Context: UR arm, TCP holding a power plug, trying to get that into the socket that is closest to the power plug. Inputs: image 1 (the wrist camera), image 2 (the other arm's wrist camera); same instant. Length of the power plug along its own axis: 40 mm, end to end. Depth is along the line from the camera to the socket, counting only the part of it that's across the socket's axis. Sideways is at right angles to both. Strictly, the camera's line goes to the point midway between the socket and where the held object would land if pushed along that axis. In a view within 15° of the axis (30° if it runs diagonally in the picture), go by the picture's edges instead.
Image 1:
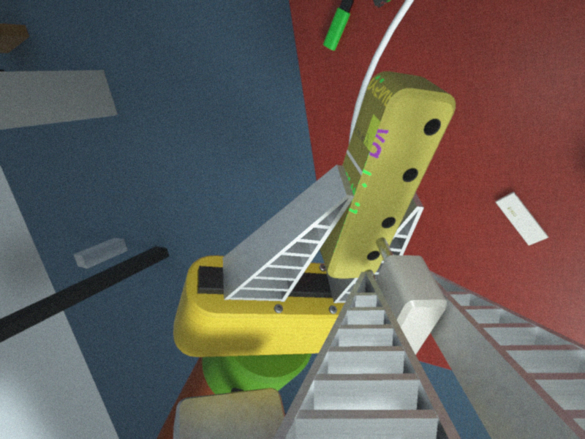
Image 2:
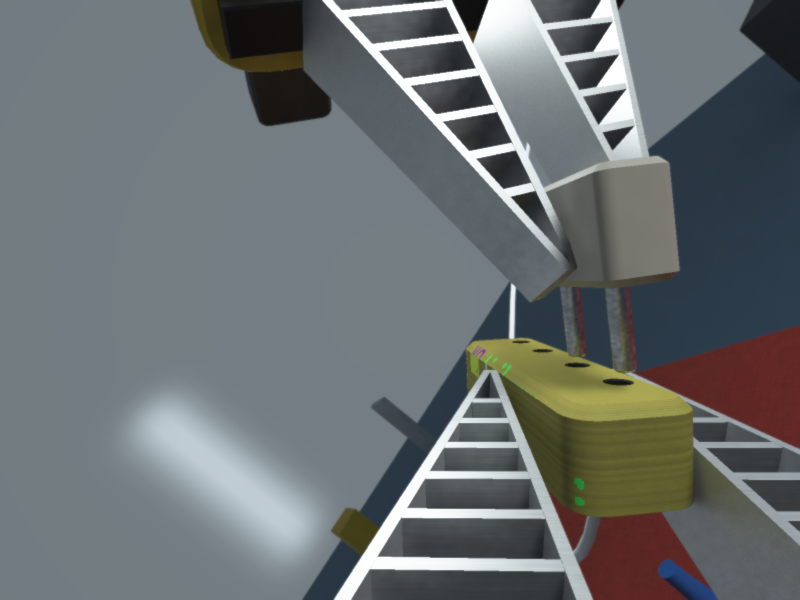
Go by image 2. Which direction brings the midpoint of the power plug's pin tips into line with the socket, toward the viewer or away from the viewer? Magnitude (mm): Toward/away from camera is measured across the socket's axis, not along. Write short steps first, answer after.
Image 2: tip at (599, 362), socket at (595, 372)
Image 1: tip at (373, 256), socket at (380, 239)
Let g be the gap along the axis, d the offset away from image 2's camera, and s the offset to the right in image 2
s ≈ 0.8 mm
In image 2 it looks 2.3 mm out along the axis: 0.98 g + 0.21 d = 2.3
In image 1 it looks -6.1 mm across the axis (right is positive): 0.93 d + 0.37 s = -6.1
Solving: g = 3.8 mm, d = -6.9 mm
Final answer: Away, 6.9 mm
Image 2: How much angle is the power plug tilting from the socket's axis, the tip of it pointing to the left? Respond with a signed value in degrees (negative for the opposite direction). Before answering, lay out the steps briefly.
Tip at (599, 362)
30 mm back along its center line: (584, 227)
If it were straight, that would be at (595, 226)
The difference has a component of 11.1 px to the left
At about 4.97 px/mm, that's 11.1 / 4.97 = 2.2 mm
Its rear end leans asin(2.2 / 30) = 4° that way, so its tip points to the right
Final answer: -4
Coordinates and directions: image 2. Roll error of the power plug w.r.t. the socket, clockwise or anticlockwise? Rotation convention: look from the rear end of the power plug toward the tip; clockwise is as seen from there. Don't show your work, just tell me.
Anticlockwise
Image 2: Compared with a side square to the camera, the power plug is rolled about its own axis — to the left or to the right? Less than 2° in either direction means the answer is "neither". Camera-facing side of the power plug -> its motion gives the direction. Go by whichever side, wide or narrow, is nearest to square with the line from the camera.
Right
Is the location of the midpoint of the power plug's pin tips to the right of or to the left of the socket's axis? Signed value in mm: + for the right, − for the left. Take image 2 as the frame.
+0.8
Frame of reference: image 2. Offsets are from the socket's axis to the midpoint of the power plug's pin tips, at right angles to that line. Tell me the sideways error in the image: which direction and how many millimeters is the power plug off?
Right, 0.8 mm
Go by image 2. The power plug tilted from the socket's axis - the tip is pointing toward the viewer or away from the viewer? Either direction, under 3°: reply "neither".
neither
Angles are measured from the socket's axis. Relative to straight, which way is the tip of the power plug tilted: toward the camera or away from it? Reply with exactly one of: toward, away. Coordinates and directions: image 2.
away
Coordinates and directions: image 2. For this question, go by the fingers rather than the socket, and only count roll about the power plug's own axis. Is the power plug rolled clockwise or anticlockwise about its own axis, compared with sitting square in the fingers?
Clockwise
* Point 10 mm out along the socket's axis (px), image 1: (390, 256)
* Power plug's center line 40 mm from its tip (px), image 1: (408, 340)
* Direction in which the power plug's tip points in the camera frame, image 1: [-0.11, -0.62, 0.78]
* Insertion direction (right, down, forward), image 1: [-0.19, -0.63, 0.76]
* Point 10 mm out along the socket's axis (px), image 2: (594, 330)
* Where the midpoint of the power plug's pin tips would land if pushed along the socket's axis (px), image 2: (599, 379)
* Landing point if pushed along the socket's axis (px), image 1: (370, 250)
